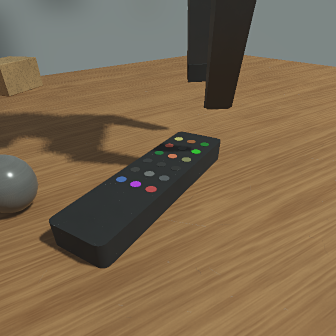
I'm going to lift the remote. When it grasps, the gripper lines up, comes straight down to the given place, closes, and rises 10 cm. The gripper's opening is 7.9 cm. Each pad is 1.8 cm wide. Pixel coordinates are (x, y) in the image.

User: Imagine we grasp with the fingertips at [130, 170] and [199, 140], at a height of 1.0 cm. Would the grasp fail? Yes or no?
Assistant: Yes
